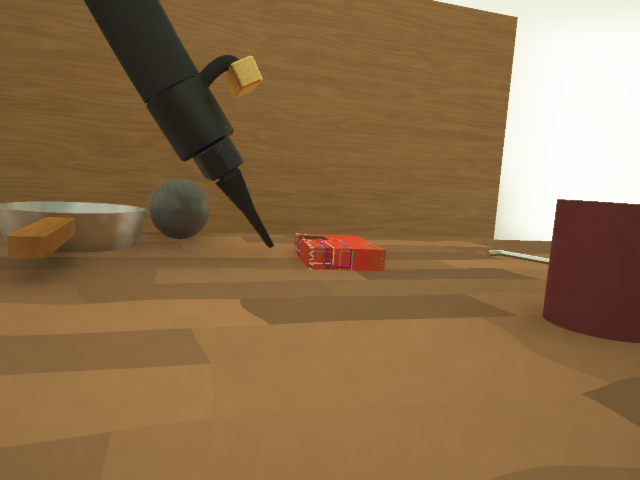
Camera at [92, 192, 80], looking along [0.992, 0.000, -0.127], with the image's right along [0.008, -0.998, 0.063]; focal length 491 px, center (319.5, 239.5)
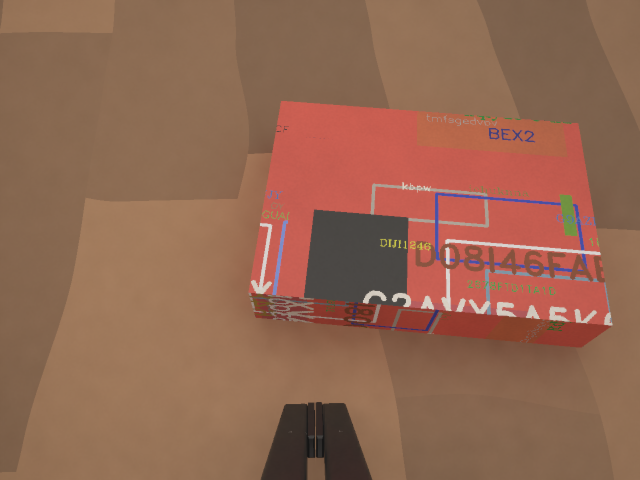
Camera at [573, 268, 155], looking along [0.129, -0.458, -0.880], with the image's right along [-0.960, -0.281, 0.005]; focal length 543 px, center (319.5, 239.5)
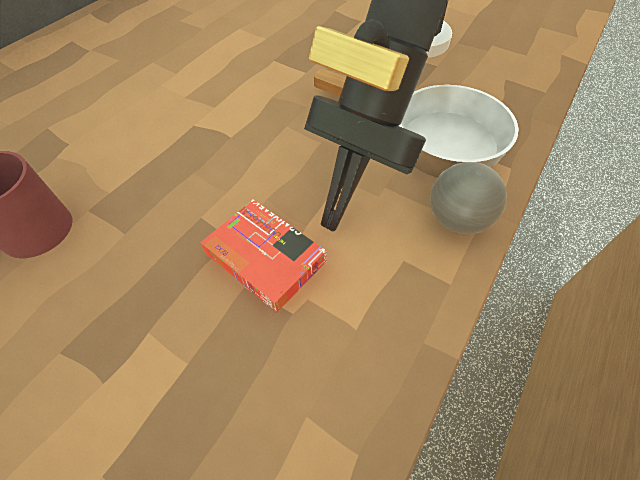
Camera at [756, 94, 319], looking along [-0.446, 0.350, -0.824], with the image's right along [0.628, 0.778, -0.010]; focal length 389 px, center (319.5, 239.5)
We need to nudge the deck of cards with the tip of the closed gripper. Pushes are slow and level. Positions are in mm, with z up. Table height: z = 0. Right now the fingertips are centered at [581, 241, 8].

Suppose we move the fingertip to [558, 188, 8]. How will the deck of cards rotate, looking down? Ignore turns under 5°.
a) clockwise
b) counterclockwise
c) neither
b
